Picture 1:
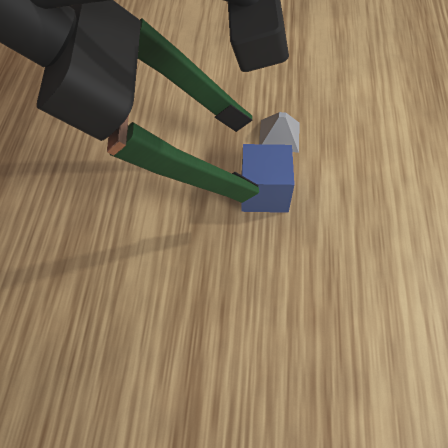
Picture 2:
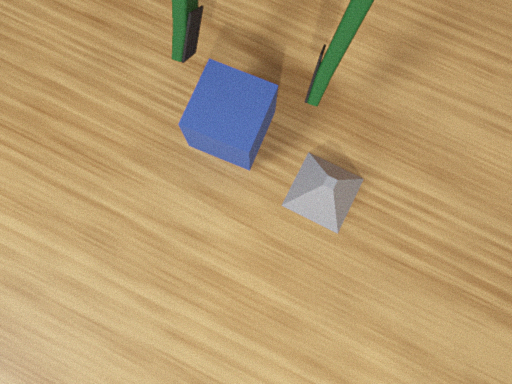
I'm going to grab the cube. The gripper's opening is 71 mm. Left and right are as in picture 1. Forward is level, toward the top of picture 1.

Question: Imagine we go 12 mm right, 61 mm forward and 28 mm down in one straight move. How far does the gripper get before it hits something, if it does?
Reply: About 10 mm
